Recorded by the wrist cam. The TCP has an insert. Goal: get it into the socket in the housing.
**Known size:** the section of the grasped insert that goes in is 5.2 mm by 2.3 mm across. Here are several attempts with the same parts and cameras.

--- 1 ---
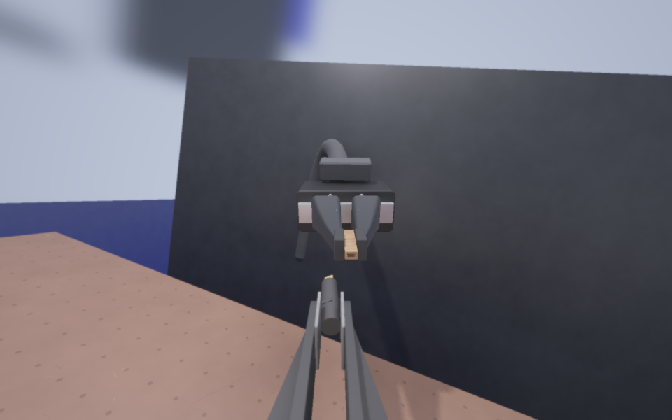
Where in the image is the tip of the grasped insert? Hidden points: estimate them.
(329, 277)
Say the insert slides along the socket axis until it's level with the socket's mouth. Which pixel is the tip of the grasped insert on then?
(330, 254)

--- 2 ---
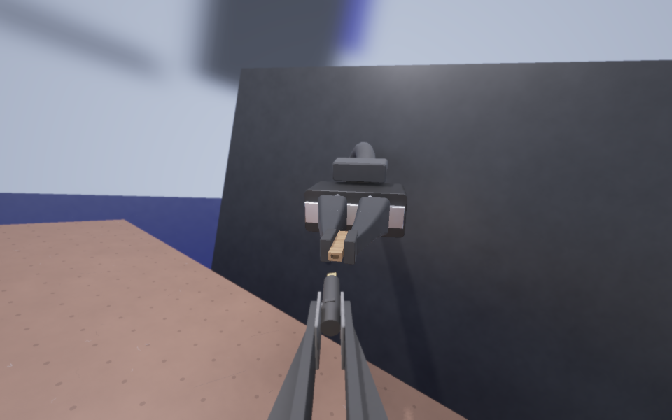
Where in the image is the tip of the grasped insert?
(332, 274)
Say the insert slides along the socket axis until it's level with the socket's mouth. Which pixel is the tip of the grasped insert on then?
(337, 260)

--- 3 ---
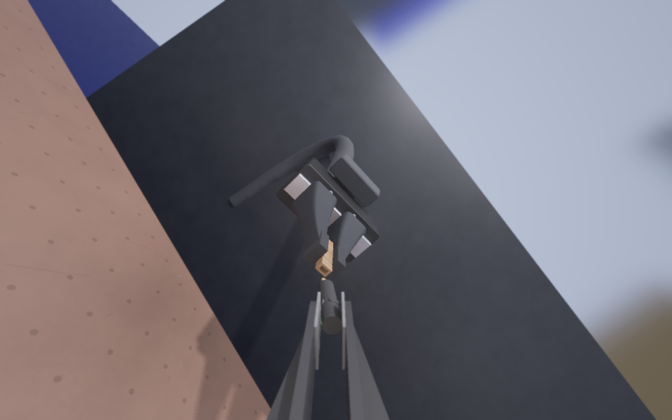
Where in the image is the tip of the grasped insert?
(325, 280)
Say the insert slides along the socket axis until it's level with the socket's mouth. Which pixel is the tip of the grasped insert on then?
(325, 271)

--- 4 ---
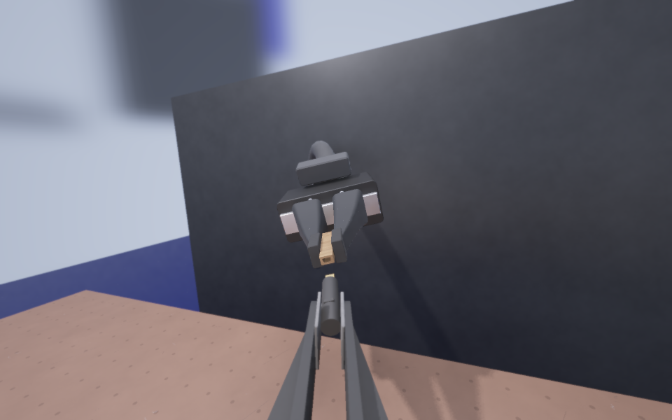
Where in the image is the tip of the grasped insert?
(329, 276)
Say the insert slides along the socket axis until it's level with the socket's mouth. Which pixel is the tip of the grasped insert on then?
(330, 261)
